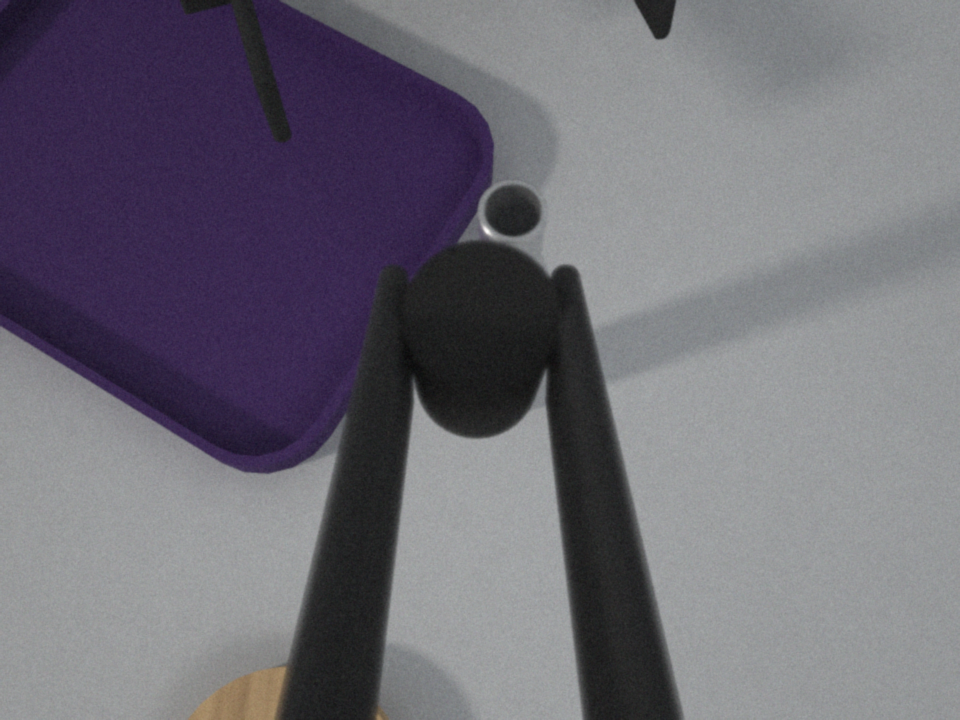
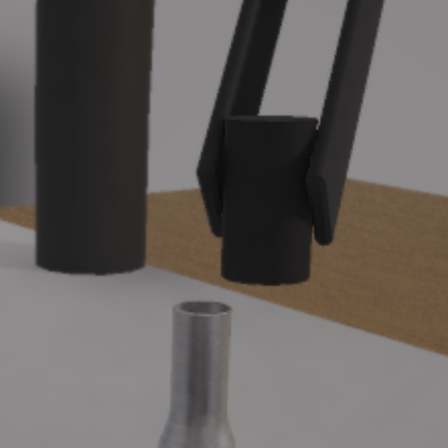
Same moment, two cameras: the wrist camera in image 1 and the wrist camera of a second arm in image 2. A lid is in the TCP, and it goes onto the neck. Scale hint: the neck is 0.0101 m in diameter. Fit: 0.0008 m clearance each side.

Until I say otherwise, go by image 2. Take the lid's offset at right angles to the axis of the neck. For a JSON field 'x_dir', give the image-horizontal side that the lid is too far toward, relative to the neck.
right

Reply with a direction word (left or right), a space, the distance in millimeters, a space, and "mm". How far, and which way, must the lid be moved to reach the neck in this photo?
left 10.9 mm

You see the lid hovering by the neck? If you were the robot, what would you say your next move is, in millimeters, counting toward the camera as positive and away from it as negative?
+23.1 mm

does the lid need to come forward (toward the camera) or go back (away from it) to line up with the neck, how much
forward, 23.1 mm

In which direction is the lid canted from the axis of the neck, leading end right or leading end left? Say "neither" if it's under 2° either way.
neither

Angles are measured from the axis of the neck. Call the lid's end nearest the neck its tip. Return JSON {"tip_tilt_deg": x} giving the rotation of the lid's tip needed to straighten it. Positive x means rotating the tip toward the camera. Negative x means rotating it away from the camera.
{"tip_tilt_deg": -2}

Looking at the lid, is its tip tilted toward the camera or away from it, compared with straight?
toward
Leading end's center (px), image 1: (476, 378)
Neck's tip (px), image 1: (513, 210)
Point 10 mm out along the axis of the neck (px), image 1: (515, 176)
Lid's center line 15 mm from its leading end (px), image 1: (479, 348)
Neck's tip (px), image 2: (202, 307)
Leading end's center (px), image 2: (265, 277)
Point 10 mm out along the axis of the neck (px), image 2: (204, 248)
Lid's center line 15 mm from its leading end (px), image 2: (268, 195)
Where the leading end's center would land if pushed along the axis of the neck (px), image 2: (265, 279)
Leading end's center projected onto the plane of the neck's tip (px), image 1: (476, 379)

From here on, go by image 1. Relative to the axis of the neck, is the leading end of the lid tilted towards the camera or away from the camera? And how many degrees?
2° away

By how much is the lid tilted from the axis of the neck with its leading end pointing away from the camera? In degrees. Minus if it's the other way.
+2

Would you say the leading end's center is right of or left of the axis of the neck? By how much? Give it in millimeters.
4.0 mm left

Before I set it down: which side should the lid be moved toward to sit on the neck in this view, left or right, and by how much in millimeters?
Right, 4.0 millimeters

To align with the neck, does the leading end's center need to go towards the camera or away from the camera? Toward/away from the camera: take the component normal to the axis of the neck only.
Away

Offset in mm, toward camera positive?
25.2 mm
